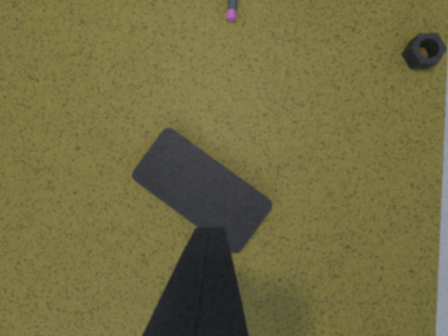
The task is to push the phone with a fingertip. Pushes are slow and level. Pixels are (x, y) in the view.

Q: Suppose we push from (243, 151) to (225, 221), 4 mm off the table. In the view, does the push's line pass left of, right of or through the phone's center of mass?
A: Right of it

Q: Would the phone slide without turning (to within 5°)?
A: No
